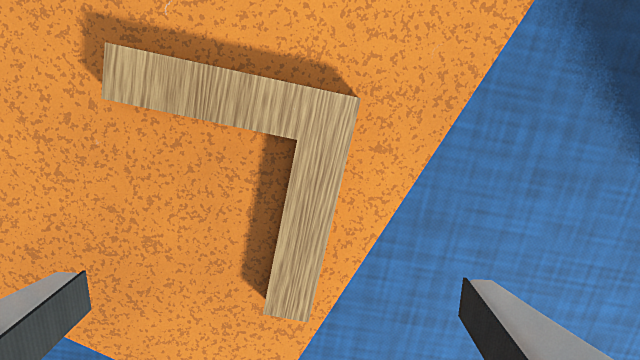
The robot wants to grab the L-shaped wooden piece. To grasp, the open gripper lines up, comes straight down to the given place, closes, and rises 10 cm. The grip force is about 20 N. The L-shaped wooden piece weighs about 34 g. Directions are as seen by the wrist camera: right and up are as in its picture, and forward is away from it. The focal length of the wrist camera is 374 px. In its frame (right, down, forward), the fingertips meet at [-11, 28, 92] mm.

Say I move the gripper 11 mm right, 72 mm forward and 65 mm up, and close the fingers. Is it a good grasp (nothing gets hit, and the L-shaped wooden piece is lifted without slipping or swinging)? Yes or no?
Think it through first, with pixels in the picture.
Open fingertips: [215, 92] and [424, 96]
Their height above the table: 7 mm
Way in: a finger hits the L-shaped wooden piece at [211, 104].
Answer: No
